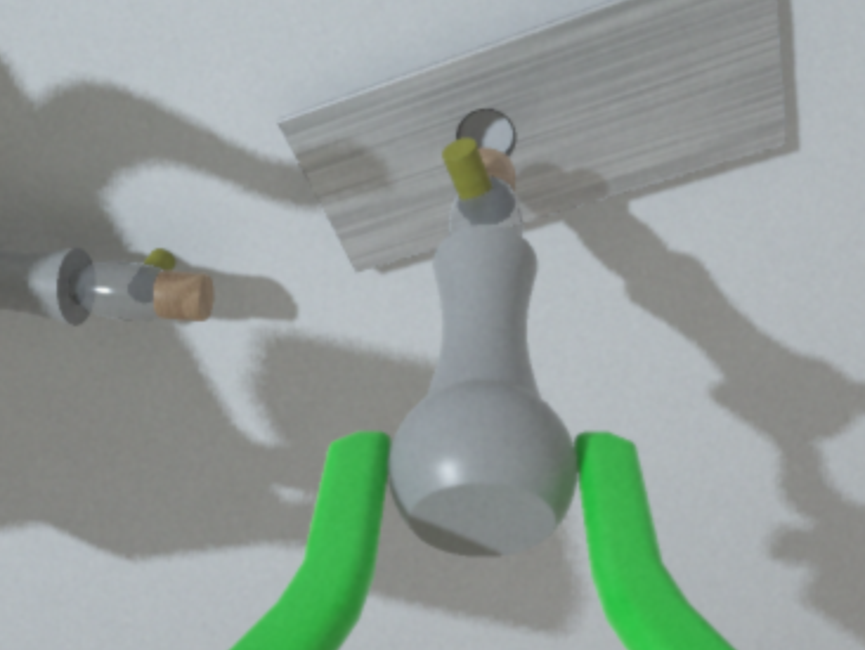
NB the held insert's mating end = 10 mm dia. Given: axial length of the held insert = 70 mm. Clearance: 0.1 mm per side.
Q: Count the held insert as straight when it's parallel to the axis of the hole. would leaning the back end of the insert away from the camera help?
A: no

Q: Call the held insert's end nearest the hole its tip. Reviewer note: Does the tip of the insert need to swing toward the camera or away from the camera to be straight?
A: The tip needs to swing 9° away from the camera.

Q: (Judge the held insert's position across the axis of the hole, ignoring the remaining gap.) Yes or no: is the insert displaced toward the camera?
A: No

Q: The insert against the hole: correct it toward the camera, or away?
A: toward the camera

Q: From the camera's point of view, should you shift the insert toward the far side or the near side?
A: The near side
